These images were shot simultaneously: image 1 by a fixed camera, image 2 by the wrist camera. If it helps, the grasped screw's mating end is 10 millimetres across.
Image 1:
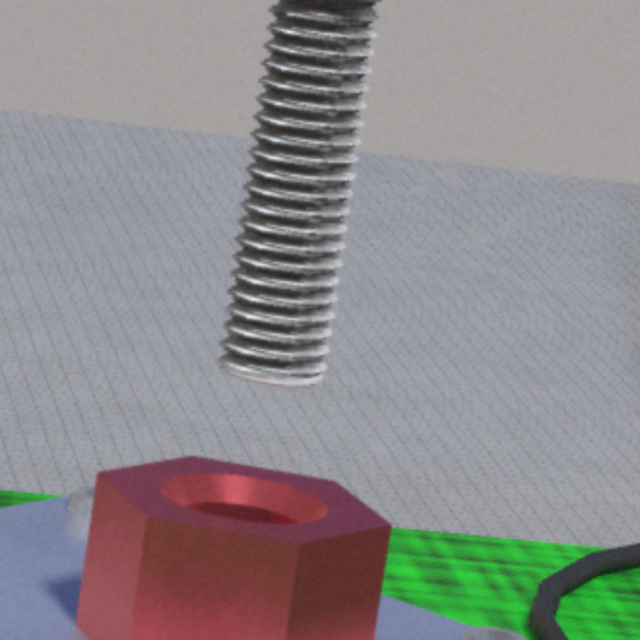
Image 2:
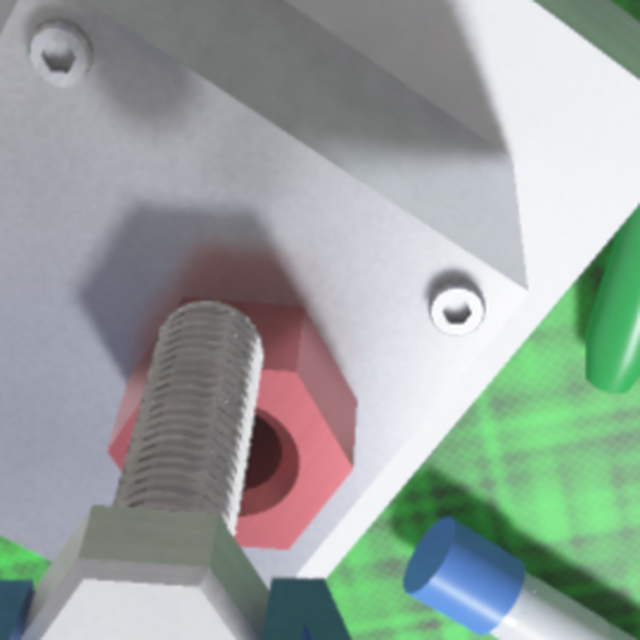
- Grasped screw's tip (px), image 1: (270, 373)
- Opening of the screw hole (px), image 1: (244, 498)
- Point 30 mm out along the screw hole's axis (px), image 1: (294, 155)
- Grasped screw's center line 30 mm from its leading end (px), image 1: (319, 45)
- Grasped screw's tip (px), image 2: (210, 346)
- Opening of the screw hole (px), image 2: (230, 460)
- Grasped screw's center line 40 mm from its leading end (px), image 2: (153, 612)
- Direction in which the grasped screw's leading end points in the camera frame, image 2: [0.00, -0.63, 0.78]
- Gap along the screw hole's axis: 7.1 mm
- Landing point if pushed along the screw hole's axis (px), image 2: (218, 310)
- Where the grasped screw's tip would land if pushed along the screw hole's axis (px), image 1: (258, 449)
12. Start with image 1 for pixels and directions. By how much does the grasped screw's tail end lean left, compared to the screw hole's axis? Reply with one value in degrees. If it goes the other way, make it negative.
0
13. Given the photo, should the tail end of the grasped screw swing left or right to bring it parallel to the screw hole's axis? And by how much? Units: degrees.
0°
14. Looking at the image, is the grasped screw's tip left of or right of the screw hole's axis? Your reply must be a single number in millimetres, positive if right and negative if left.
0.7
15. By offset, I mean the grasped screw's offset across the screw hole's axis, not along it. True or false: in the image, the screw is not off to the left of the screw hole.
True
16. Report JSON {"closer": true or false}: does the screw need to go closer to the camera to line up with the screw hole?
{"closer": true}
